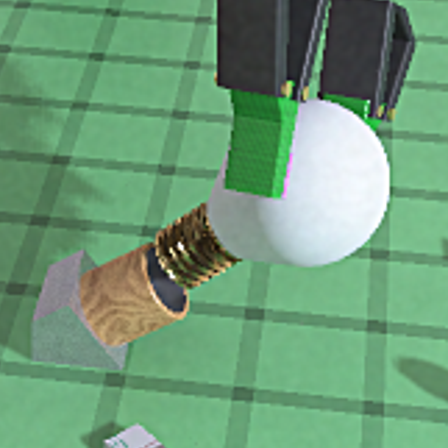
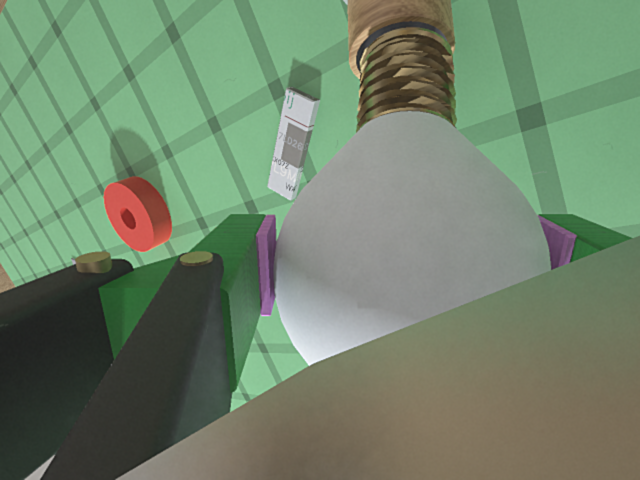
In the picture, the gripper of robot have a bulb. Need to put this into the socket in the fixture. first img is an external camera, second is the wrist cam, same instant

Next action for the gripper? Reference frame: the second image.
Swing the bulb's rear end 4° right and 5° farther from the camera, pivoting on its leading end. Move the bulb 1.4 mm left and 5.3 mm farther from the camera. Then guide it straight in.
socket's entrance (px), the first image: (166, 280)
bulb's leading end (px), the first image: (175, 259)
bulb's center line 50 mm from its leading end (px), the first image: (281, 196)
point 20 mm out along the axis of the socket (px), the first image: (210, 259)
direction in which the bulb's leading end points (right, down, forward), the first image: [-0.75, 0.46, 0.48]
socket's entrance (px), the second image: (400, 57)
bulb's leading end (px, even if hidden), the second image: (406, 63)
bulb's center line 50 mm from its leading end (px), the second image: (403, 230)
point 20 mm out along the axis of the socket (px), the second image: (404, 117)
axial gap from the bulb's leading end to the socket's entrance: 6.5 mm
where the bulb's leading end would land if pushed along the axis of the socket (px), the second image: (404, 43)
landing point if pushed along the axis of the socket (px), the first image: (161, 266)
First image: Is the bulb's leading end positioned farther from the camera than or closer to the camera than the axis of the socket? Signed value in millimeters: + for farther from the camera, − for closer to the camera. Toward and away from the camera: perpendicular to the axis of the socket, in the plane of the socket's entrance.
+1.0
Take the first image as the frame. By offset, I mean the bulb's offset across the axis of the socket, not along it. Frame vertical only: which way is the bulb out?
Toward the top
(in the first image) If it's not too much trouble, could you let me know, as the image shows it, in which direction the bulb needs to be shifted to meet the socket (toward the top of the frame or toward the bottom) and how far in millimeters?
Toward the bottom of the frame, 5.4 mm
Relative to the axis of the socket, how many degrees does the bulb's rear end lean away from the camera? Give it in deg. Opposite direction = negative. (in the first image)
-4
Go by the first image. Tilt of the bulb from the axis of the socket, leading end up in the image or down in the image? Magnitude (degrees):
down, 5°
